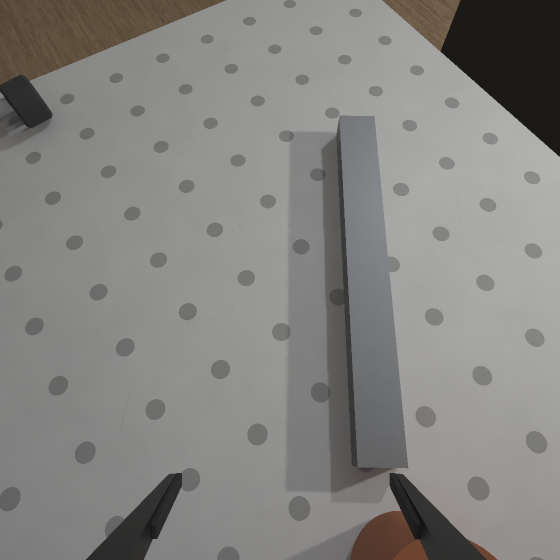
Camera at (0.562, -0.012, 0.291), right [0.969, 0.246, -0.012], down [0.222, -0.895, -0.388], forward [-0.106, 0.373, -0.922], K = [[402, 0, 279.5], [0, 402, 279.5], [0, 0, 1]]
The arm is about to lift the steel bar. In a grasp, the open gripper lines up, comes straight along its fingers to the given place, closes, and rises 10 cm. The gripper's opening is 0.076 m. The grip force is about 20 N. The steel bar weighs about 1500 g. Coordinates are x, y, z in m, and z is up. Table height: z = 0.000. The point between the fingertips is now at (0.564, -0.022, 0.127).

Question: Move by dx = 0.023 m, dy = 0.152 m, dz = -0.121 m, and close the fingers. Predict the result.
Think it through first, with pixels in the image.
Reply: Open fingertips: (311, 265) and (409, 265)
Their height above the table: 0.006 m
Way in: clear.
The fingers overlap it by 0.021 m from their tips.
Width at the pads: 0.030 m
Once gripped, the pads press on it head-on.
Weight: about 1500 g
Center of mass: (364, 266)
The pads can hold that.
Answer: It's held firmly, and lifts cleanly.
